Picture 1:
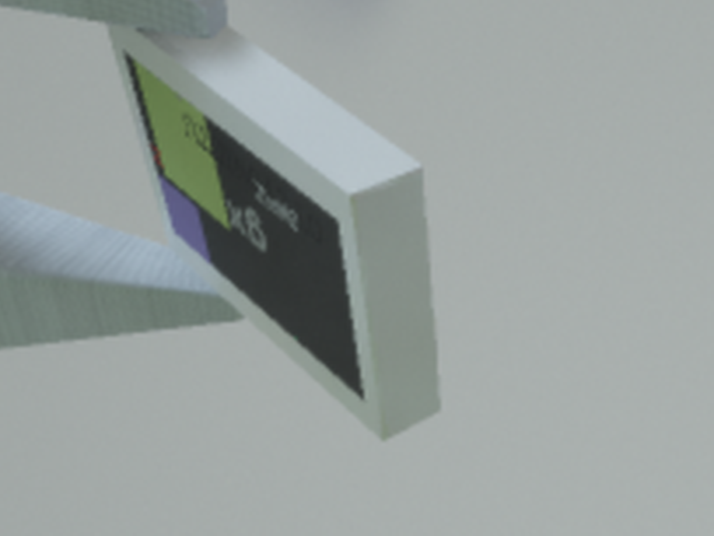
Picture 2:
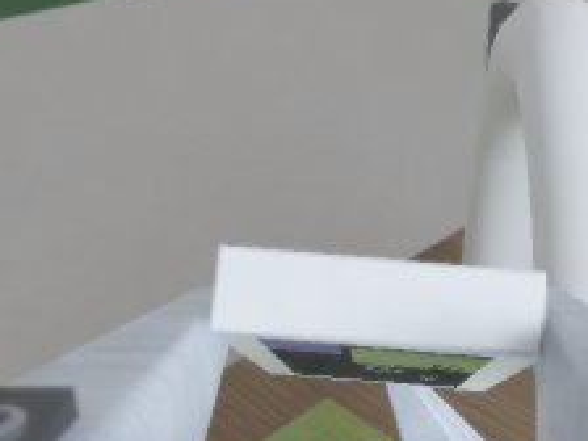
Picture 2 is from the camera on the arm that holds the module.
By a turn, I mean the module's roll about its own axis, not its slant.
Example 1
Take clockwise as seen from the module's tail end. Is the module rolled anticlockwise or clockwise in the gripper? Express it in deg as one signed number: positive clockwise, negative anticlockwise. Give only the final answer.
+5

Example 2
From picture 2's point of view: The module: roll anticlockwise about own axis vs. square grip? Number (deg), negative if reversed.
-5

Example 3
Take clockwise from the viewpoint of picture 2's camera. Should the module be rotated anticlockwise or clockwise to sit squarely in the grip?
Anticlockwise
